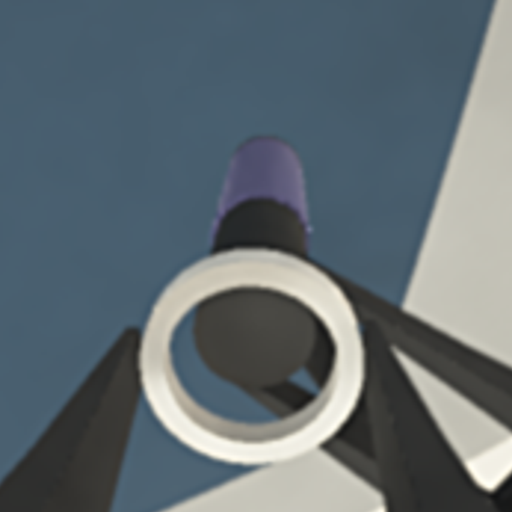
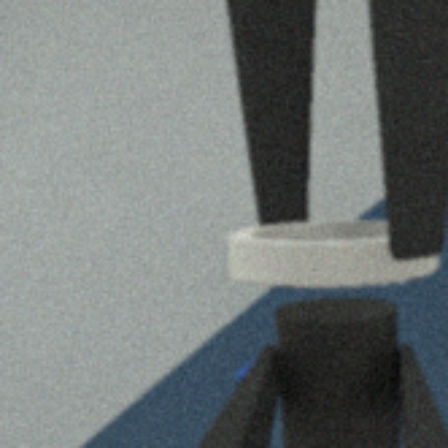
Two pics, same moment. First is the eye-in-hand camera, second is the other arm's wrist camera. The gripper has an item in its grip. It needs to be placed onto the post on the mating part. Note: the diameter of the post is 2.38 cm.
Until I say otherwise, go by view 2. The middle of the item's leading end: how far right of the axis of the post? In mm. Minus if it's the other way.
-0.2

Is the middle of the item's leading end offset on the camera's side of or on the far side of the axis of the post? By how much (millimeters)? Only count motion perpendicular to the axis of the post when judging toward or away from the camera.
camera's side, 0.1 mm
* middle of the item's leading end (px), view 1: x=252, y=351
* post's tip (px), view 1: x=253, y=333
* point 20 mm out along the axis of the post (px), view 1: x=250, y=379
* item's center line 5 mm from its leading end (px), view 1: x=252, y=362
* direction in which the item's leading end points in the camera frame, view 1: [0.01, -0.39, 0.92]
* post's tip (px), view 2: x=336, y=308
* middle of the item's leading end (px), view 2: x=334, y=268
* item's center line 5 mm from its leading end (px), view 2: x=333, y=242
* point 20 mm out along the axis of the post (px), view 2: x=333, y=204
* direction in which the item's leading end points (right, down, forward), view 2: [0.02, 0.97, 0.22]
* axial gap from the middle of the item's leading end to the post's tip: 7.8 mm
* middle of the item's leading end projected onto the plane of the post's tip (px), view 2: x=335, y=308
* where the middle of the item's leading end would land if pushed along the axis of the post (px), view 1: x=253, y=334

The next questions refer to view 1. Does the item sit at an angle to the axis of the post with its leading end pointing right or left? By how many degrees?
0°
